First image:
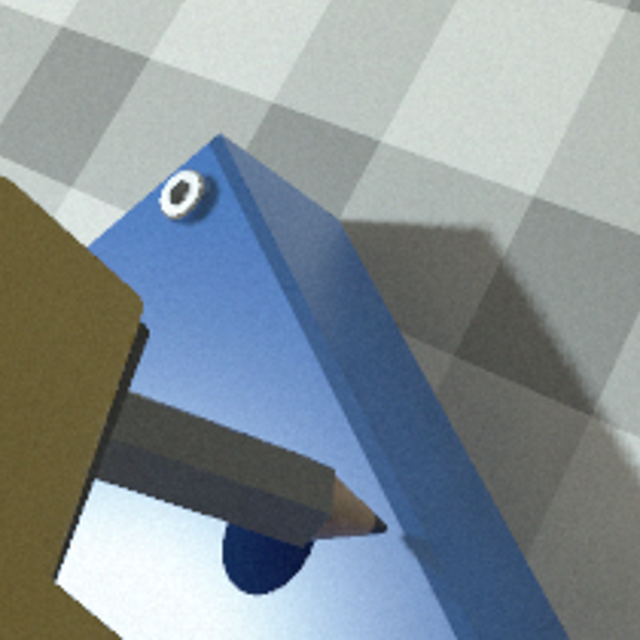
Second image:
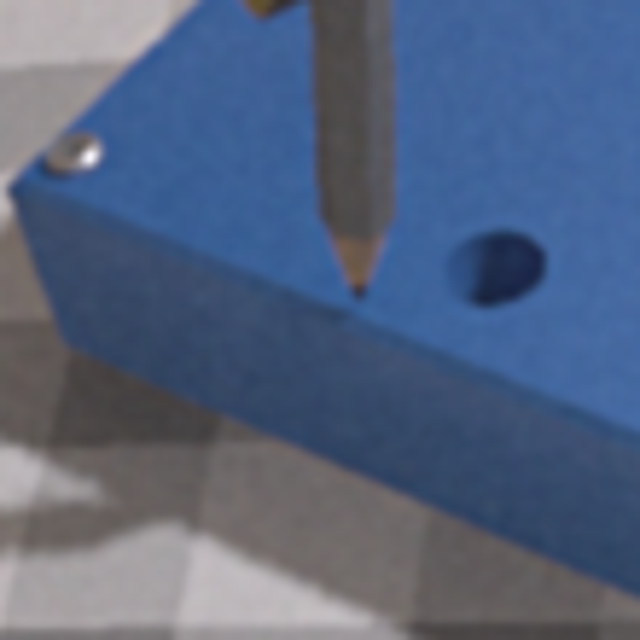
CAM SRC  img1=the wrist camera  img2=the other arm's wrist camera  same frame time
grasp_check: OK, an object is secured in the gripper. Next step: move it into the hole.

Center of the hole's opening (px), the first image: [269, 534]
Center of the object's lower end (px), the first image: [384, 529]
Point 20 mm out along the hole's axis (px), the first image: [127, 464]
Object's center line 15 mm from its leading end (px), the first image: [256, 484]
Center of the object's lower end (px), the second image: [359, 298]
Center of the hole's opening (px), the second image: [495, 268]
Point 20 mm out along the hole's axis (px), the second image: [460, 107]
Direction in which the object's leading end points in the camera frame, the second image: [-0.09, 0.70, 0.71]
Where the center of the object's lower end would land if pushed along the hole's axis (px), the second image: [361, 309]
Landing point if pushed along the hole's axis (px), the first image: [393, 533]
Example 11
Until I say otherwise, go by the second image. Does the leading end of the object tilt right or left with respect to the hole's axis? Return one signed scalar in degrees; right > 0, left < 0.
-10
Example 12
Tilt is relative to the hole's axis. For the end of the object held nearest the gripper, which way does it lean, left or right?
right
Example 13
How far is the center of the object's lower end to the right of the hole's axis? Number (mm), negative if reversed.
-13
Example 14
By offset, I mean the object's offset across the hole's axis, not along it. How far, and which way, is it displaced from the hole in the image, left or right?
13 mm left
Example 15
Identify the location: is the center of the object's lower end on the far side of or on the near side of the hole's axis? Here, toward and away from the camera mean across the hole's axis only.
Near side
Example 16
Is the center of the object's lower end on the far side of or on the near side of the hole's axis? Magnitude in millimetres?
1 mm to the near side
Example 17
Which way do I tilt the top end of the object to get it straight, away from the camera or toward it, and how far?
Toward the camera, 3 degrees
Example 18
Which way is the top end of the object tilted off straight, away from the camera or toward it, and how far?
Away from the camera, 3 degrees
